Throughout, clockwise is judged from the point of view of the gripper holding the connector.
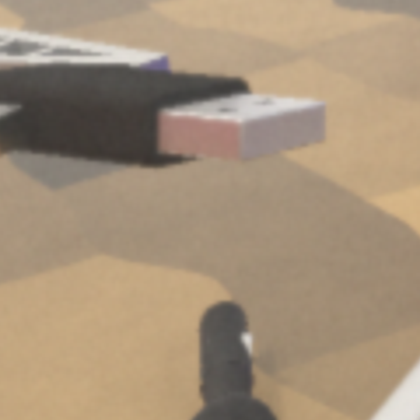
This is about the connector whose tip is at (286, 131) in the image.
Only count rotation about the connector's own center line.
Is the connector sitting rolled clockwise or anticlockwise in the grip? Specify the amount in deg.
Anticlockwise, 10.7°
